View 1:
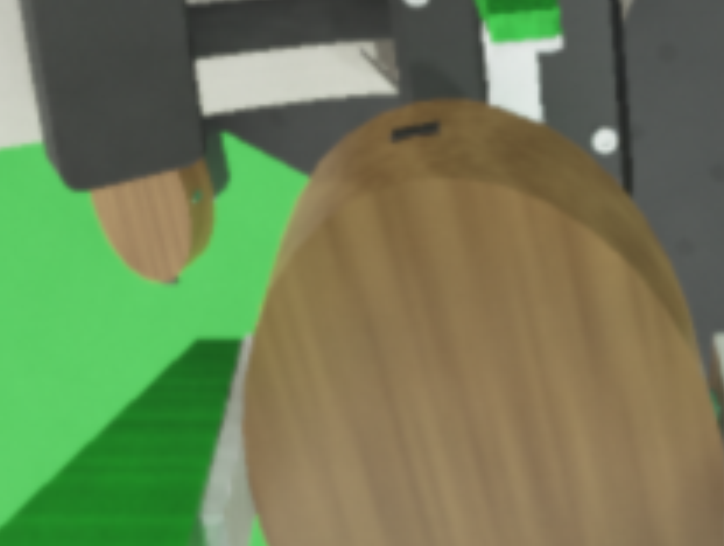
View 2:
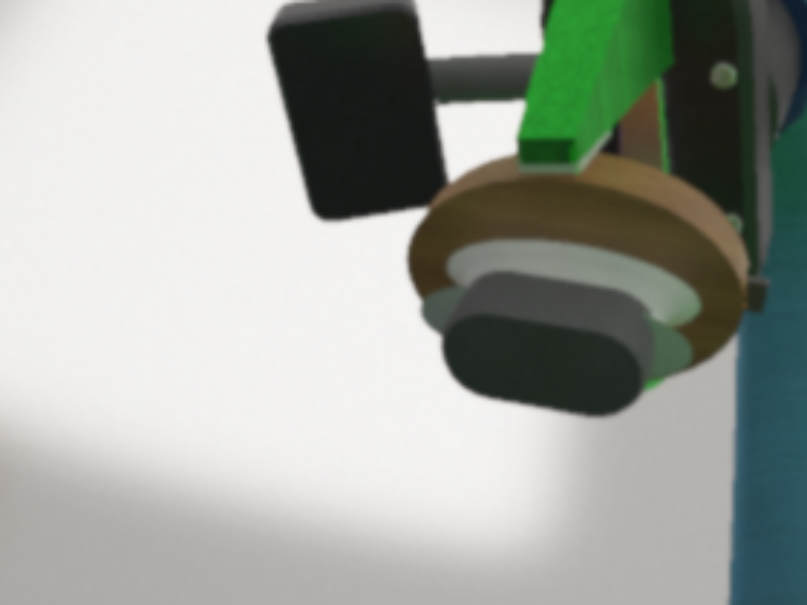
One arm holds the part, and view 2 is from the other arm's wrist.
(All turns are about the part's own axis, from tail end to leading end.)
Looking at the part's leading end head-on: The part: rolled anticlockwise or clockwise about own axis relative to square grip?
clockwise
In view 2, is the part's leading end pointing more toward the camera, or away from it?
toward
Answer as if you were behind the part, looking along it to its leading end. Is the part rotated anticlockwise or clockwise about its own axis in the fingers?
anticlockwise
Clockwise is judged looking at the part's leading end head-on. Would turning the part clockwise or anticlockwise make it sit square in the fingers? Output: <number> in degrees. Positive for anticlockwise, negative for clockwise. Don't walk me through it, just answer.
12
